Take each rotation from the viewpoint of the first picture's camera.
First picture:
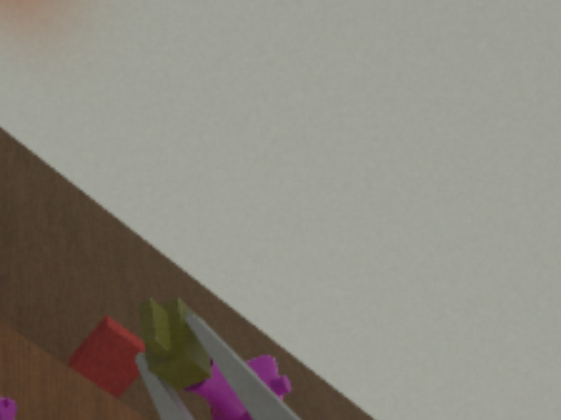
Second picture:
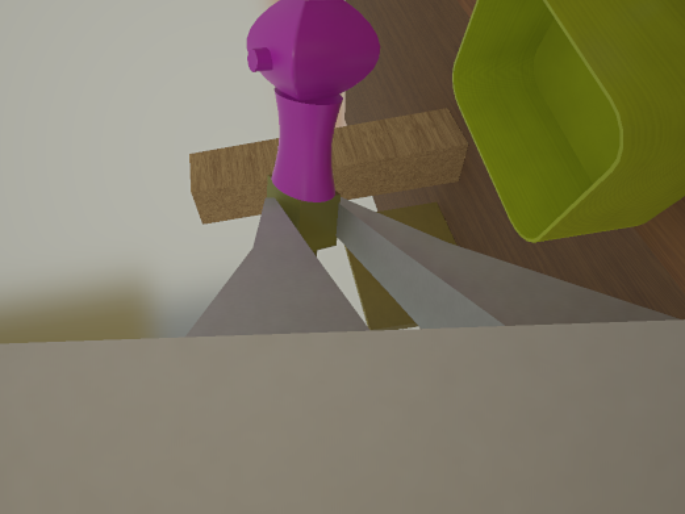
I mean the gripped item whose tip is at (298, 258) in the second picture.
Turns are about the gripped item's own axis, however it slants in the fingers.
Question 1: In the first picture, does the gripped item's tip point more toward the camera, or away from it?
toward
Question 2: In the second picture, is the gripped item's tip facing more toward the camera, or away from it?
away
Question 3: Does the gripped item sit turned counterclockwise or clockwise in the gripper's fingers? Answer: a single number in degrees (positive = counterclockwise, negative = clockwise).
-20
